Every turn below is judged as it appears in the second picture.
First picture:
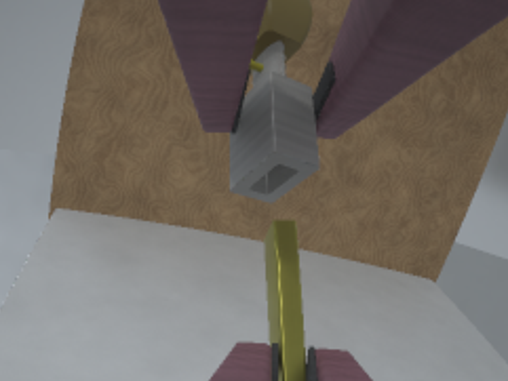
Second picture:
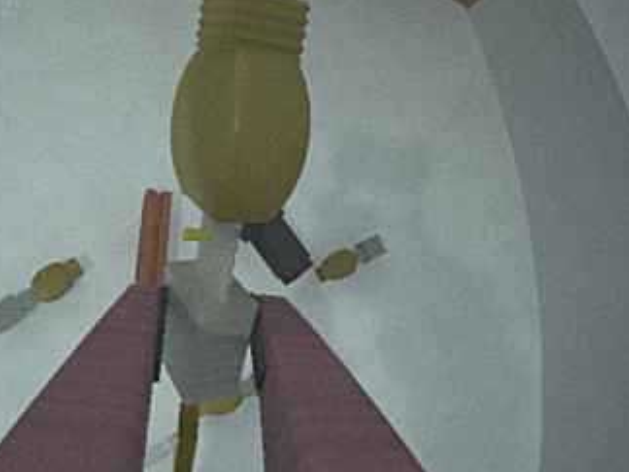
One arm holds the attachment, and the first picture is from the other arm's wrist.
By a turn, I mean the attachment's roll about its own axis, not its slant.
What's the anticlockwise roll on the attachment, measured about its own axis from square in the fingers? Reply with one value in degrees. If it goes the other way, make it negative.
22
